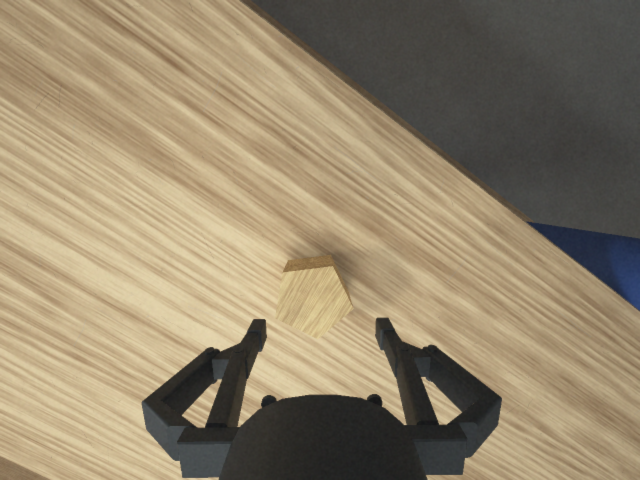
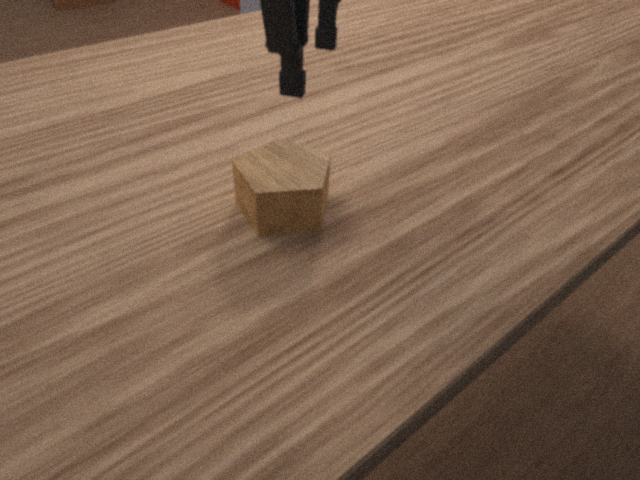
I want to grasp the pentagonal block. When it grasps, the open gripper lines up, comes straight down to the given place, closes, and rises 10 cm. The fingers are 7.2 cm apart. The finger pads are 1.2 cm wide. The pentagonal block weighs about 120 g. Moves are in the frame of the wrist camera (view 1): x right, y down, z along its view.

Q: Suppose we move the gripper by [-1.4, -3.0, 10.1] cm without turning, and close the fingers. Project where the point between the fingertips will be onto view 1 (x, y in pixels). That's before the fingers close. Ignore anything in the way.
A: [307, 266]

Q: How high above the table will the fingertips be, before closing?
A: 2.5 cm

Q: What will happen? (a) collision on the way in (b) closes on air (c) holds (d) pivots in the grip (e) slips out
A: c
